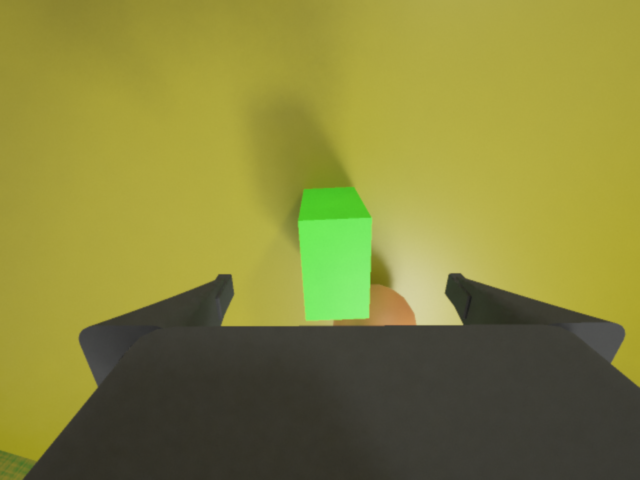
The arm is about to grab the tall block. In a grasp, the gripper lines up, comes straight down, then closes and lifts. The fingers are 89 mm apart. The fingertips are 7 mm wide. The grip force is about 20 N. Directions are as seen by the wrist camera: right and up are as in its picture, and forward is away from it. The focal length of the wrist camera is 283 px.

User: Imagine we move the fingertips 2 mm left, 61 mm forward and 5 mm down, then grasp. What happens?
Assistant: It's held firmly, and lifts cleanly.

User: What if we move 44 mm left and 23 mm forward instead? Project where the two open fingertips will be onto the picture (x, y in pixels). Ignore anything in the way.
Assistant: (158, 277) and (338, 276)

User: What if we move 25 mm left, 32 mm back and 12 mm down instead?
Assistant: (117, 341) and (410, 339)
